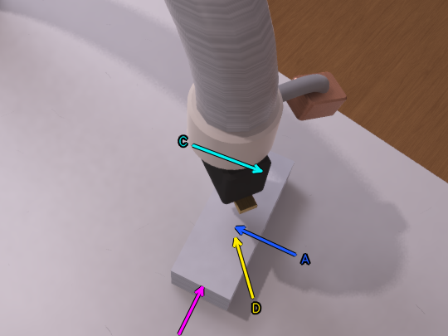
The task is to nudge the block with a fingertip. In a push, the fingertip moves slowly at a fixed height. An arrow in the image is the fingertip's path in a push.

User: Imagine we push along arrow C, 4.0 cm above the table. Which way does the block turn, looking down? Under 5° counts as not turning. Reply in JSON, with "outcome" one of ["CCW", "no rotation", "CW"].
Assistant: {"outcome": "CW"}
